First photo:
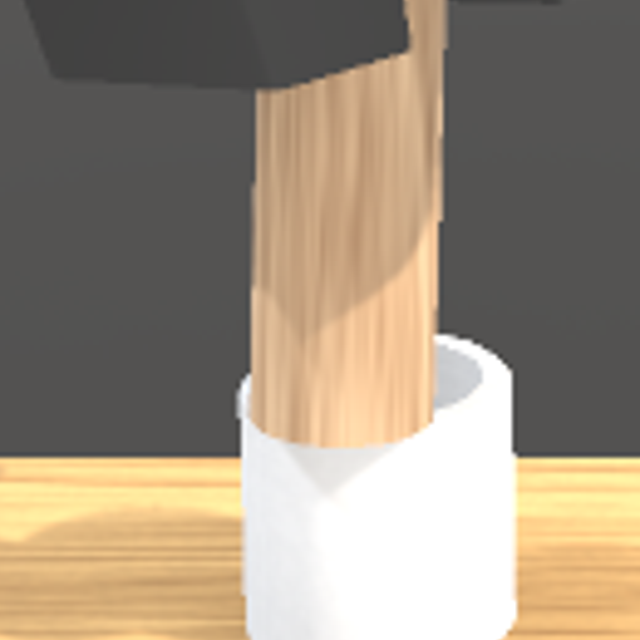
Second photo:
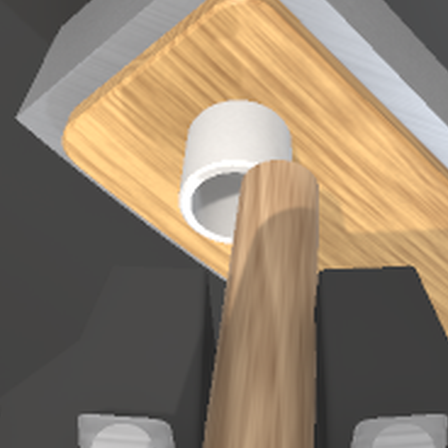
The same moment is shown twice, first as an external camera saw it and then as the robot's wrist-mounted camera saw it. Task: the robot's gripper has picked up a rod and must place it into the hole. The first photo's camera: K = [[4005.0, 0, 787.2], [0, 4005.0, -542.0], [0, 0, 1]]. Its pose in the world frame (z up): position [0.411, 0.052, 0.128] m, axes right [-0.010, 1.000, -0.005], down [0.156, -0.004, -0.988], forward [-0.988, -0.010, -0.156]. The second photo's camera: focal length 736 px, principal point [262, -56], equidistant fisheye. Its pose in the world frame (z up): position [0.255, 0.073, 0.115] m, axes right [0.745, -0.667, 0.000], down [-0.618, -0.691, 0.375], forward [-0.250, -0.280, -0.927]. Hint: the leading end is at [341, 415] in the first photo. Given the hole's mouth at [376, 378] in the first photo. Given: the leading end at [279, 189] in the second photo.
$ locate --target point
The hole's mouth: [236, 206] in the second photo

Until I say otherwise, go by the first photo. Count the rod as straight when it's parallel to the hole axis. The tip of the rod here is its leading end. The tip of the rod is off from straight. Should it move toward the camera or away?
away
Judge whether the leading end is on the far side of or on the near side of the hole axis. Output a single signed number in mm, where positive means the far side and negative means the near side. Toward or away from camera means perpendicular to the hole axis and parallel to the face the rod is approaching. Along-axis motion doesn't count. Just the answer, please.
-5.9
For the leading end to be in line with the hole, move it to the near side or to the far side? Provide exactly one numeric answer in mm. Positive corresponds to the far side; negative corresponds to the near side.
5.9
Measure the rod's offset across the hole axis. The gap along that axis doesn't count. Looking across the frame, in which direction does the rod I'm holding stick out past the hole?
To the left.
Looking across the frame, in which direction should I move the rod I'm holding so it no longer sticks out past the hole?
To the right.
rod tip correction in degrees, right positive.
3
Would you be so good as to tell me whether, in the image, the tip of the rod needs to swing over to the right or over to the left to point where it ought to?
It needs to swing 3° over to the right.
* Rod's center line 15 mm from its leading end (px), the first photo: [349, 128]
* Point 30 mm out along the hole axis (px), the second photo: [227, 412]
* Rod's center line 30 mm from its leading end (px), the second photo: [262, 399]
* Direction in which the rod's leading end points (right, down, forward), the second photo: [0.07, -0.38, 0.92]
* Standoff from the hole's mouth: 0.5 mm
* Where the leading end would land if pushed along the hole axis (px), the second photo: [279, 187]
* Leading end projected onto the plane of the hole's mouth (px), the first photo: [342, 424]
